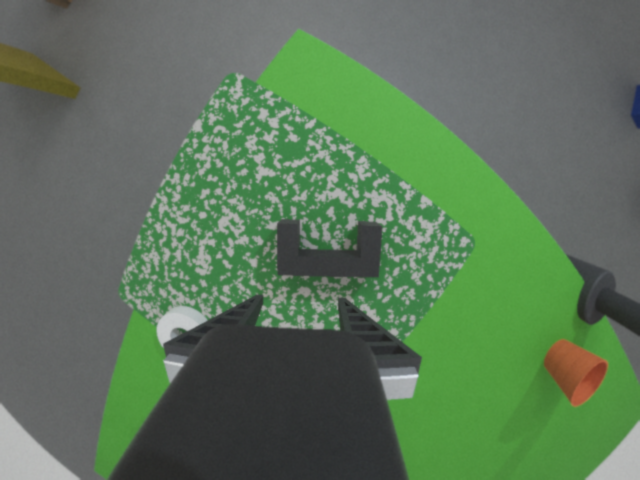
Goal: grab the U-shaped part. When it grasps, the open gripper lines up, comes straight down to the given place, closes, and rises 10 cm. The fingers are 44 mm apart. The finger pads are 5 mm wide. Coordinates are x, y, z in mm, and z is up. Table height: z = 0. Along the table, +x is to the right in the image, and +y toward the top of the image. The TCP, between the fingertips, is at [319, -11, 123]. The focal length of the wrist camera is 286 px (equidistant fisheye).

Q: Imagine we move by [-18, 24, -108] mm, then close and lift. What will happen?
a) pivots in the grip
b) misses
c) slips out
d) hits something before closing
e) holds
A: e
